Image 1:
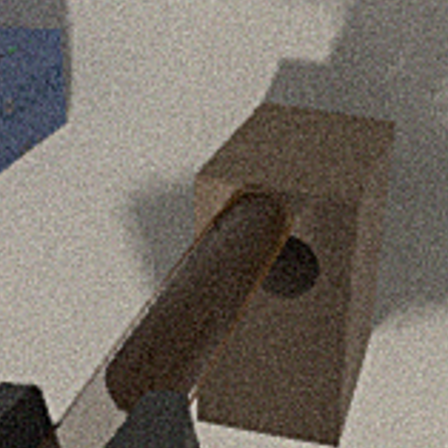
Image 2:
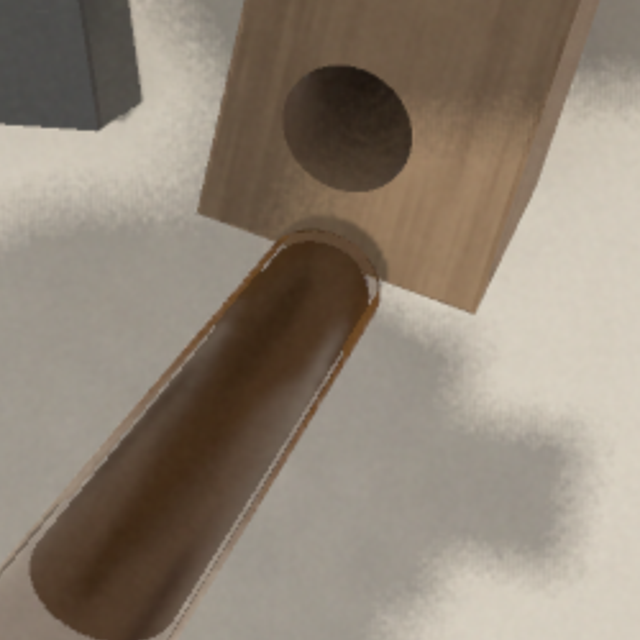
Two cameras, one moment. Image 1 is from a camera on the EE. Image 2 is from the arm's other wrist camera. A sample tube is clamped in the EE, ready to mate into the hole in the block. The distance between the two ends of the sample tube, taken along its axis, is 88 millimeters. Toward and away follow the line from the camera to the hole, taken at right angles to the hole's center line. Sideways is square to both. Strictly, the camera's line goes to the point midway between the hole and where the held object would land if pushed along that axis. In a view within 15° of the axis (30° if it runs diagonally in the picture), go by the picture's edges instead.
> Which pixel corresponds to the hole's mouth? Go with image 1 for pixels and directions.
(284, 266)
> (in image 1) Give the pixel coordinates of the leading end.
(260, 214)
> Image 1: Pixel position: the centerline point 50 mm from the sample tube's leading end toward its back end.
(138, 396)
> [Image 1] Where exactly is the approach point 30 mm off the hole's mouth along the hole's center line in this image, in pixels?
(233, 365)
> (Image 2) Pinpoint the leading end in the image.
(323, 281)
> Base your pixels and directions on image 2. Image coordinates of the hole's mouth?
(347, 130)
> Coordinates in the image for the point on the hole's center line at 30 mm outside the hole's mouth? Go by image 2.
(239, 241)
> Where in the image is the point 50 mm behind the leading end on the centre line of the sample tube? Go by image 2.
(95, 597)
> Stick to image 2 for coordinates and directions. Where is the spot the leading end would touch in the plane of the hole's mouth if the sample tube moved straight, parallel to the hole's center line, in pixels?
(343, 254)
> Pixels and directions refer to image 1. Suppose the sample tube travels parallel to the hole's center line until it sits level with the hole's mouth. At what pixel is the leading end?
(272, 197)
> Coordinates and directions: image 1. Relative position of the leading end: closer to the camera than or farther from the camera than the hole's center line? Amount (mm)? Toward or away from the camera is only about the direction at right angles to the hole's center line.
closer, 10.0 mm
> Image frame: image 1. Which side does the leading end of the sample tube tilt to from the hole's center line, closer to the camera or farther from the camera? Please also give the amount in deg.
farther, 1.1°
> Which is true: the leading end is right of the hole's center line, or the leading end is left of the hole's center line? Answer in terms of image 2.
left
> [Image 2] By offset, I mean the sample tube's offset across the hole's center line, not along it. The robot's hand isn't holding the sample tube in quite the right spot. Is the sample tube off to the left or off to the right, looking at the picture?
It's off to the left.
